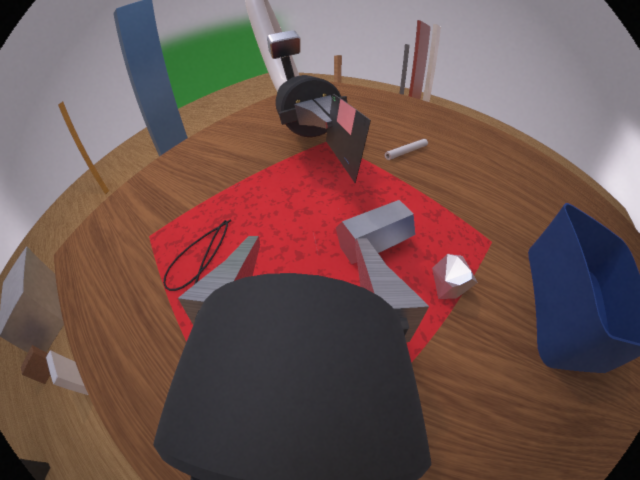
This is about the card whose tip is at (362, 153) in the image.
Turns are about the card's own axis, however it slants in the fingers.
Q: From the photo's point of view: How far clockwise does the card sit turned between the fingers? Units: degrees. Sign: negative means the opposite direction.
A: 17
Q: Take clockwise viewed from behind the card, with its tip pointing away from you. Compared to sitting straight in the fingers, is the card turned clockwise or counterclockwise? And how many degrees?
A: Counterclockwise, 17 degrees
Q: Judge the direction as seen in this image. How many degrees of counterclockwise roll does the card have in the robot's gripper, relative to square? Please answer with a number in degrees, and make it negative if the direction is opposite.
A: -17
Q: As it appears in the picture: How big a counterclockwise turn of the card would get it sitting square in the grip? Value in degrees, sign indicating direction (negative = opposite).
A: 17
